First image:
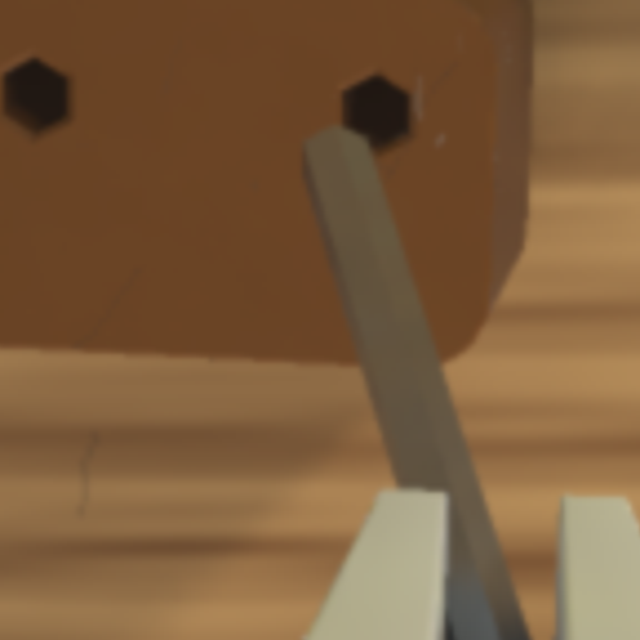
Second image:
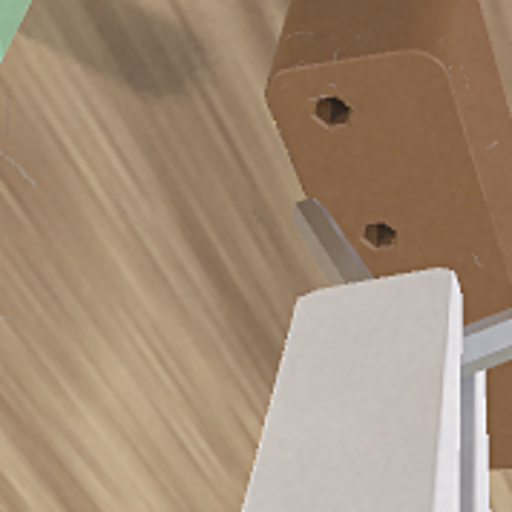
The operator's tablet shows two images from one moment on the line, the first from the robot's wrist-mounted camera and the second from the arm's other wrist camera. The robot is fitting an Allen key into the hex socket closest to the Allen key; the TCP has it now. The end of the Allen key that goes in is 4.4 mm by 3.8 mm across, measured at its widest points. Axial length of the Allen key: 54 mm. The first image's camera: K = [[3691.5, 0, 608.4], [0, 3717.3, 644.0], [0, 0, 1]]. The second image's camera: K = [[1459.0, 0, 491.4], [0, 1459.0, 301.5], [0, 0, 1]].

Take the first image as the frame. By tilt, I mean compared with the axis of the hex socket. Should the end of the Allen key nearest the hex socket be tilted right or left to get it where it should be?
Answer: right

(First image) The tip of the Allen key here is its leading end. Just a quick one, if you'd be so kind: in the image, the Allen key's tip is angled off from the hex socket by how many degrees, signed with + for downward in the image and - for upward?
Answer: -26°
